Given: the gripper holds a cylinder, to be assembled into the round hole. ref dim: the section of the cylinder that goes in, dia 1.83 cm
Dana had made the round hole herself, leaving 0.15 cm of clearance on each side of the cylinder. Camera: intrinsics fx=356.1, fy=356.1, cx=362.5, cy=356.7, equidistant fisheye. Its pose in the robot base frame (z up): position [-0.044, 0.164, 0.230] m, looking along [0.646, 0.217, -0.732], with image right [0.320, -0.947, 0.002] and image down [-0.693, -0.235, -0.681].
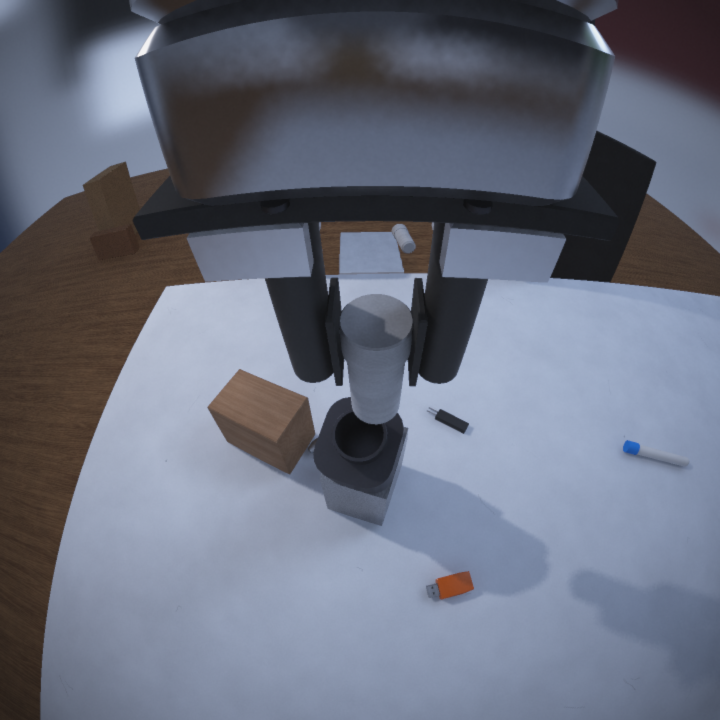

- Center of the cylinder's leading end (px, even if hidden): [375, 404]
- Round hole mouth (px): [359, 433]
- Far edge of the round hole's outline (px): [352, 411]
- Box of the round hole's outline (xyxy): [334, 410, 383, 457]
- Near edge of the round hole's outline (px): [365, 456]
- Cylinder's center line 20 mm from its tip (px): [375, 377]
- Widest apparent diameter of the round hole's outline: 49 px
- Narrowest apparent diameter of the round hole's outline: 47 px
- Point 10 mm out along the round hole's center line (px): [356, 427]
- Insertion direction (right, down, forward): [0.09, 0.44, 0.89]
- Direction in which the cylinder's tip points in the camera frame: [0.03, 0.58, 0.82]
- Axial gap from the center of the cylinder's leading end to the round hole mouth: 19 mm
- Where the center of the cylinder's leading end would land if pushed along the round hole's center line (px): [378, 418]

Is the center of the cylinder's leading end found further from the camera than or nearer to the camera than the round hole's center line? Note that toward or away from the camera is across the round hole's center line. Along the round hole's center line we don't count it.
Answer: Further

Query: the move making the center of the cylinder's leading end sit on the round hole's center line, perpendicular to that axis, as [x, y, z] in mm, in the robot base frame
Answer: [-8.4, 6.0, -2.6]

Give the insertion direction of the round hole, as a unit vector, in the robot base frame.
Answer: [0.30, 0.00, -0.95]

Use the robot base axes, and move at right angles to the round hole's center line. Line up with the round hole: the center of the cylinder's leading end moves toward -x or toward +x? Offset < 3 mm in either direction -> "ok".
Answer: -x

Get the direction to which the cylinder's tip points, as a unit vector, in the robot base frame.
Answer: [0.13, 0.02, -0.99]

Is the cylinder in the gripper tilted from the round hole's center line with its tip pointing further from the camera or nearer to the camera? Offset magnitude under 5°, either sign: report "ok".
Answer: Nearer

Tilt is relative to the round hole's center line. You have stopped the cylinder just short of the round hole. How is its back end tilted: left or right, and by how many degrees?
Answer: Right, 6°

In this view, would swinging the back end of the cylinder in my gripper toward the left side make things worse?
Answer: No
